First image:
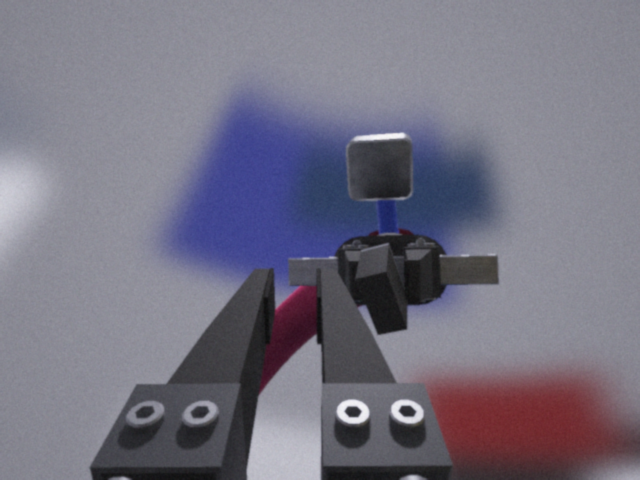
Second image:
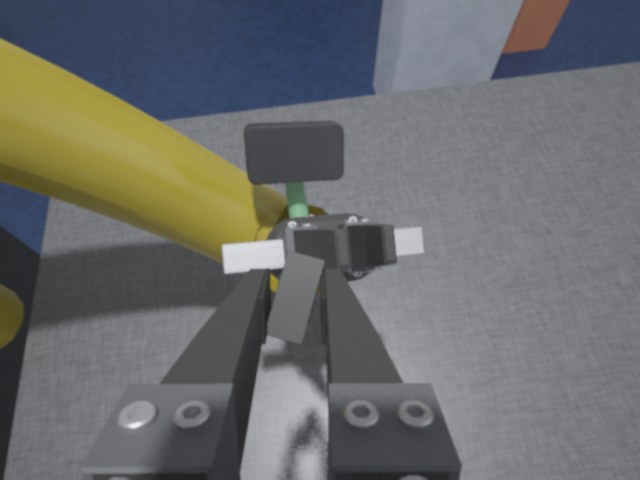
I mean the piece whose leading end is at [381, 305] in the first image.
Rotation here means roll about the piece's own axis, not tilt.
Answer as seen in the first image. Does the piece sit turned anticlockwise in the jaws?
Yes

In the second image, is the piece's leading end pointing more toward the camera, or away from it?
Away
